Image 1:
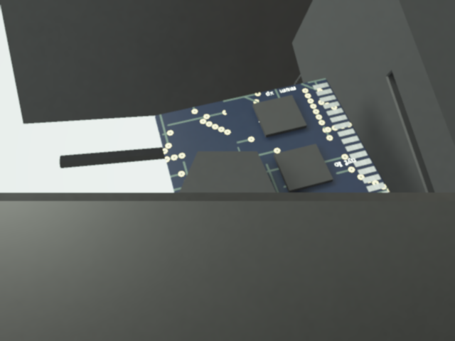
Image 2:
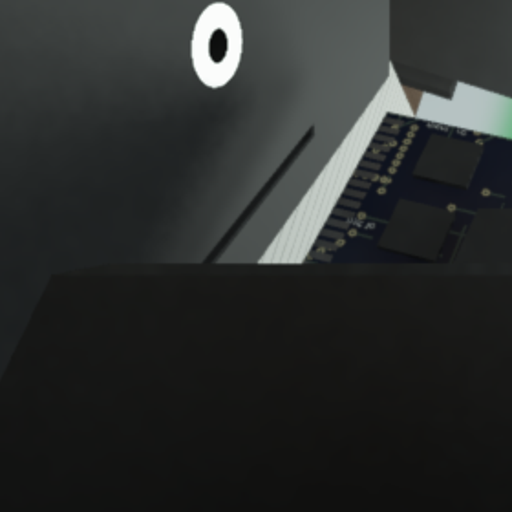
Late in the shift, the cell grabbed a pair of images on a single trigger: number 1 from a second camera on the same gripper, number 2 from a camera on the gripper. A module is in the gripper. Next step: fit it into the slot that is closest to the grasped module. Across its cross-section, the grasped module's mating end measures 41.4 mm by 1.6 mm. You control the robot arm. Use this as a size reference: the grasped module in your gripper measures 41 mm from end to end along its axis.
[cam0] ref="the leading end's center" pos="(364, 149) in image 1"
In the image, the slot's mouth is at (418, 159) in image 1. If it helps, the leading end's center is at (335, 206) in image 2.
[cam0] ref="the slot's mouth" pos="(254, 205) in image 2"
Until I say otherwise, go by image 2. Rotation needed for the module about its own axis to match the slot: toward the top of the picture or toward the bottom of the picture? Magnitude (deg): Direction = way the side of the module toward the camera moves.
up, 13.9°
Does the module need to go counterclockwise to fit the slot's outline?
No
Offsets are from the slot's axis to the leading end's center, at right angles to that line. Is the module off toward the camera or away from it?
away
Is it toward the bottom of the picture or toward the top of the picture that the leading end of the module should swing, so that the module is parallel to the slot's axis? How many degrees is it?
0.0°
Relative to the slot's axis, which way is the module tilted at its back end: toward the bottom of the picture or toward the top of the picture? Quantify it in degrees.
0.0°
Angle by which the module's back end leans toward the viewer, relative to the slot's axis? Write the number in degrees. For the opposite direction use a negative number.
7.4
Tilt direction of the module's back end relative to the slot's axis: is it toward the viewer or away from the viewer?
toward
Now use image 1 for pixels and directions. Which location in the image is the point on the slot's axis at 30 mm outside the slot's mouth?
(286, 176)
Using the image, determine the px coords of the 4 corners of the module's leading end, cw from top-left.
(326, 78), (414, 234), (411, 238), (325, 83)
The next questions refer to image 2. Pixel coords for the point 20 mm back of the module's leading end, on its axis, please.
(454, 236)
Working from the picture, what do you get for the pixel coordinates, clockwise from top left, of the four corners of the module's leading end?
(385, 111), (387, 118), (273, 324), (269, 319)
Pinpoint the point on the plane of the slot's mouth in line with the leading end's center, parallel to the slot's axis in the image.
(266, 188)
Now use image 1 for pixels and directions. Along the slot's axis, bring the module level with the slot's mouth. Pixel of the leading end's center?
(412, 143)
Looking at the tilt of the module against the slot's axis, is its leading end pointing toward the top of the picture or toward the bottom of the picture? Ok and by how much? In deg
up, 6.4°
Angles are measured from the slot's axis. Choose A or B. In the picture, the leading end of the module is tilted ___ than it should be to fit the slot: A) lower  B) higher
B
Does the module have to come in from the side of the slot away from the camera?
Yes
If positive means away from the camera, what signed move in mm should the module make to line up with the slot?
-1.4 mm
